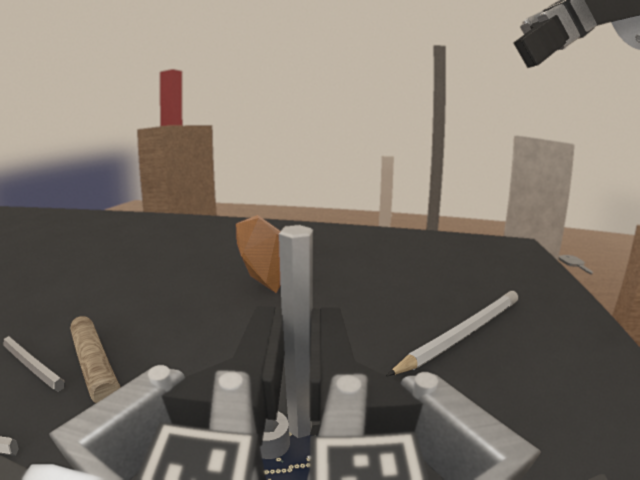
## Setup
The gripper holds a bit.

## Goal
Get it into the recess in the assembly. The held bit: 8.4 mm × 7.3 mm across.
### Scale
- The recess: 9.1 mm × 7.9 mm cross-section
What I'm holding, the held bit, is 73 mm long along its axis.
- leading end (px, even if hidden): (300, 429)
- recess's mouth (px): (266, 424)
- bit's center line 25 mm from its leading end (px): (299, 380)
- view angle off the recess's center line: 42°

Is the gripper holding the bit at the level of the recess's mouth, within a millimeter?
yes
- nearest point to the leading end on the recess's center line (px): (266, 423)
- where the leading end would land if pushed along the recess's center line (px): (300, 430)

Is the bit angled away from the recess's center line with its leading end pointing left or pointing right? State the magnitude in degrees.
0°

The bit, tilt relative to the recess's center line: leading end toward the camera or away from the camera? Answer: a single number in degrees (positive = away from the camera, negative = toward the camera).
3

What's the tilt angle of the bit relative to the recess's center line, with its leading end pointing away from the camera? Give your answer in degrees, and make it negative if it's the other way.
3

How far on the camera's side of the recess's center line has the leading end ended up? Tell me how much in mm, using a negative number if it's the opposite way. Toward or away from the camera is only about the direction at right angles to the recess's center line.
4.0

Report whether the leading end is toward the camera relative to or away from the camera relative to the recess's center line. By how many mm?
4.0 mm toward

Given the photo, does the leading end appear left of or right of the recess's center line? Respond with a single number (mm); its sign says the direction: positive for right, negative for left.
11.8

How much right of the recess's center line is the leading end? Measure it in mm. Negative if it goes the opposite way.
11.8
